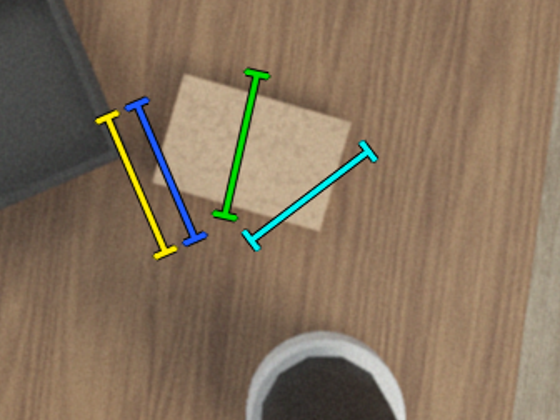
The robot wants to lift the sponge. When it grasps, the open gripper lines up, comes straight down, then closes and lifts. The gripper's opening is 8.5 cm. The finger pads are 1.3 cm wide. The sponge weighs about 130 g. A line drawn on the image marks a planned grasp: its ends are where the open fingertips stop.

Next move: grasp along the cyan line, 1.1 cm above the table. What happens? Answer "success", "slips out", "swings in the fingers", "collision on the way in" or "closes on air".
slips out
